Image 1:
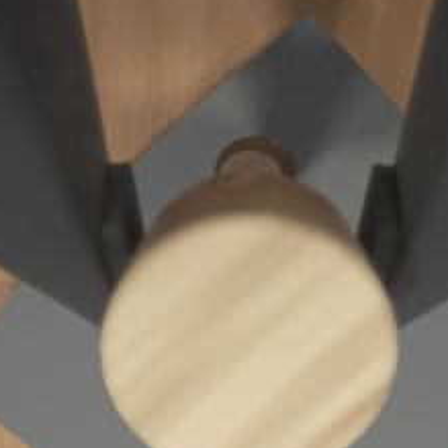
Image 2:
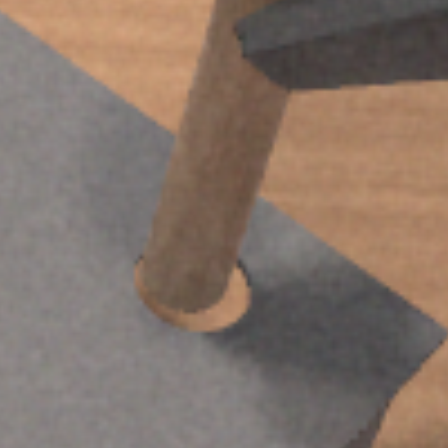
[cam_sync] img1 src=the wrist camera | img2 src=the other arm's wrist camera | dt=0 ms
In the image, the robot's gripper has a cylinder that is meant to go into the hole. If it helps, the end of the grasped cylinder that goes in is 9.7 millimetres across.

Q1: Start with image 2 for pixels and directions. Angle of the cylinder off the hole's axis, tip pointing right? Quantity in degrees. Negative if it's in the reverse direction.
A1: 0

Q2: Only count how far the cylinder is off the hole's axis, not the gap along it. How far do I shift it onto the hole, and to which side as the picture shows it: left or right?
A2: 1.1 mm to the right

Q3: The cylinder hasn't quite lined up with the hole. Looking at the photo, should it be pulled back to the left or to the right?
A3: It should be pulled back to the right.

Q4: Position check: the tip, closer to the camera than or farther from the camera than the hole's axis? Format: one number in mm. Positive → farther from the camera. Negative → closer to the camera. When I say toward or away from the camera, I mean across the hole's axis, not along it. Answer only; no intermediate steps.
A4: 0.4

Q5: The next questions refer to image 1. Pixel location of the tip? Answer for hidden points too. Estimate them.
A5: [250, 178]

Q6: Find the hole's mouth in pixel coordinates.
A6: [255, 173]

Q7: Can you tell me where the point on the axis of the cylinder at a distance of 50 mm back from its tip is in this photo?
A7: [249, 249]

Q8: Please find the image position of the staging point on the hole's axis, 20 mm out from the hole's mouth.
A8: [255, 193]

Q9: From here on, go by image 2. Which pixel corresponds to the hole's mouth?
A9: [192, 281]

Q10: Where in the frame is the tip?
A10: [184, 275]

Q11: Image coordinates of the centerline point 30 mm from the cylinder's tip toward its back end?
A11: [234, 108]

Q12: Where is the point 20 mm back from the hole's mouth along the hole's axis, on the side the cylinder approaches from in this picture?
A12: [226, 172]

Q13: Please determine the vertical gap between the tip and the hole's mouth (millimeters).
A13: 0.2 mm

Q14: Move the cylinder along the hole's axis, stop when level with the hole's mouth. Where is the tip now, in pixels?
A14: [183, 276]

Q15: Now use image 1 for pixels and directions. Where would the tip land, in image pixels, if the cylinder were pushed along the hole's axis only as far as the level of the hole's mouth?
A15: [250, 178]

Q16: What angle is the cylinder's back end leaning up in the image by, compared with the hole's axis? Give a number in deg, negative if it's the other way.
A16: 0
